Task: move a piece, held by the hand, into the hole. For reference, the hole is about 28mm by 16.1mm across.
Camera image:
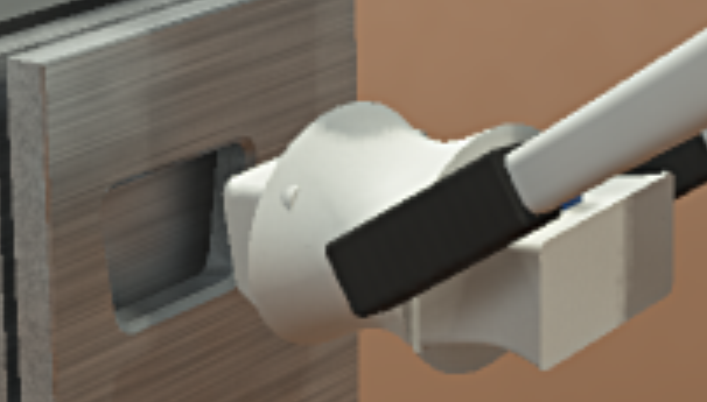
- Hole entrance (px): x=182, y=235
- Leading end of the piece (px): x=287, y=213
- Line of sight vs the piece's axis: 57.2°
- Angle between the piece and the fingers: 33.2°
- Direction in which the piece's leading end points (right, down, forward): [-0.84, -0.15, 0.52]

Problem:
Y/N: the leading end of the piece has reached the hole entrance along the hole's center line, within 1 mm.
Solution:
No
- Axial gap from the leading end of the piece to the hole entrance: 14.8 mm
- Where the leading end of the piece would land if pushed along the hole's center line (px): x=179, y=195

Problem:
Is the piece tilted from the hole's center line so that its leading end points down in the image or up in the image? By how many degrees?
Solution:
0.0°

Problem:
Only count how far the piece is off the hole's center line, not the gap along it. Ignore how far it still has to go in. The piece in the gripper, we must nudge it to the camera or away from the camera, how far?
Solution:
Away from the camera, 1.9 mm.

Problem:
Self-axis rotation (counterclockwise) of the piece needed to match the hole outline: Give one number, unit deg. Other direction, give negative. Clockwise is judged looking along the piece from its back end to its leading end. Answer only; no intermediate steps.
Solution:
-1.5
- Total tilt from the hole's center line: 0.0°
